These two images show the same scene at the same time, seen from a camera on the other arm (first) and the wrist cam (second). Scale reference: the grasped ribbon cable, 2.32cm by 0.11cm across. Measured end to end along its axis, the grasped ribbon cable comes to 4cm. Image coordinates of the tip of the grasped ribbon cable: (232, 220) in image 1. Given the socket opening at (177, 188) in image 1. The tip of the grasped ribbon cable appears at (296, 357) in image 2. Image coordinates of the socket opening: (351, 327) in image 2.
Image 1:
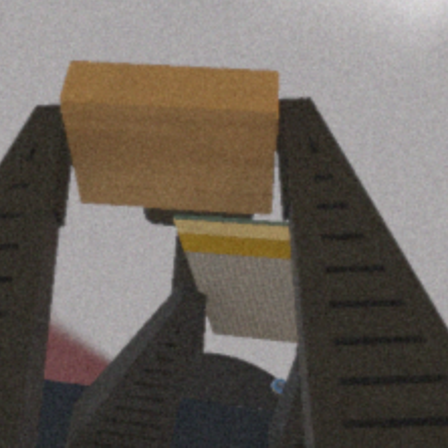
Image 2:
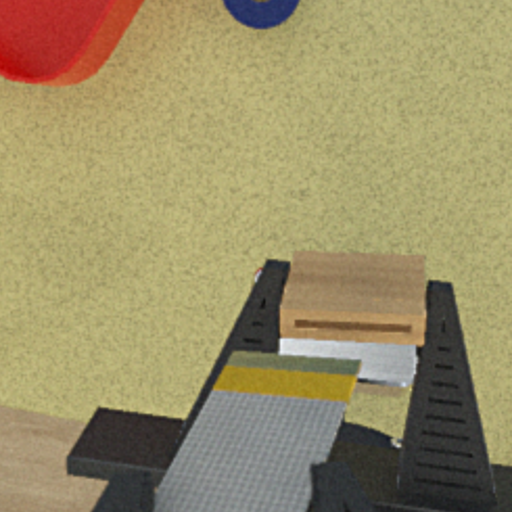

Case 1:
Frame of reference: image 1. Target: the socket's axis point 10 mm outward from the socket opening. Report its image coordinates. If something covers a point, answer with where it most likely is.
(180, 224)
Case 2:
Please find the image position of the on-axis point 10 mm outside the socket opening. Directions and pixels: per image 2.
(348, 356)
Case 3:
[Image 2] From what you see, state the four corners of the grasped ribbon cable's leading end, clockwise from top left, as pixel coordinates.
(233, 350), (361, 359), (362, 364), (235, 355)
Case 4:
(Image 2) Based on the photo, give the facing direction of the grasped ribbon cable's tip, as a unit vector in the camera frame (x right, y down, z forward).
[0.30, -0.63, 0.72]
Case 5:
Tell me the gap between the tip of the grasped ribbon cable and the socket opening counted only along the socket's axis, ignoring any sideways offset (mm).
26.7 mm
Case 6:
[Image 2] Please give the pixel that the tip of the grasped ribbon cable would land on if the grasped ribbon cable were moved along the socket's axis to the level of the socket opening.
(312, 276)
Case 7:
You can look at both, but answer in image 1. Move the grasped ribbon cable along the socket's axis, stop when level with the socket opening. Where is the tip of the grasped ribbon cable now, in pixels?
(232, 130)
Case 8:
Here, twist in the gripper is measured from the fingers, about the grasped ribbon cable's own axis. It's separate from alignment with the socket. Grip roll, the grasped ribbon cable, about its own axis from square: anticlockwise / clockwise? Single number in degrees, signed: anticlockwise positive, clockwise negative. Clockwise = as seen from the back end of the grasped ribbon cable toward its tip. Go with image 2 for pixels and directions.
10
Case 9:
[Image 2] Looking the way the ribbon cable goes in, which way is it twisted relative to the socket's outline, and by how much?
Counterclockwise, 8°
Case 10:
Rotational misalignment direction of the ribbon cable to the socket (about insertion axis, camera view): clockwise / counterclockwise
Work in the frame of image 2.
counterclockwise
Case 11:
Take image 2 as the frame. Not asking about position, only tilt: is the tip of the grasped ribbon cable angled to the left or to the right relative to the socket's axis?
Right
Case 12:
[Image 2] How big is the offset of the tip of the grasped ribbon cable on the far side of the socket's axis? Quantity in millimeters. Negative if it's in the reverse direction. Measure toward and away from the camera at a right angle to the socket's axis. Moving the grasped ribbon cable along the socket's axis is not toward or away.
-10.7
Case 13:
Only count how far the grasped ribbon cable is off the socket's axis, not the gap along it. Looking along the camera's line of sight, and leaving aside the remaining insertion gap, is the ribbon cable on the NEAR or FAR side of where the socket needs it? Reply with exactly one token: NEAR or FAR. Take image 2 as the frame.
NEAR
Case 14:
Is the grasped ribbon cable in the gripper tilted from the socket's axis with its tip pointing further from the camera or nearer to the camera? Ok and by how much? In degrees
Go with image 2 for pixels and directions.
Nearer, 6 degrees
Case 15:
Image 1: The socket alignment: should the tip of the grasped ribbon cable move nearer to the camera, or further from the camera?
Nearer
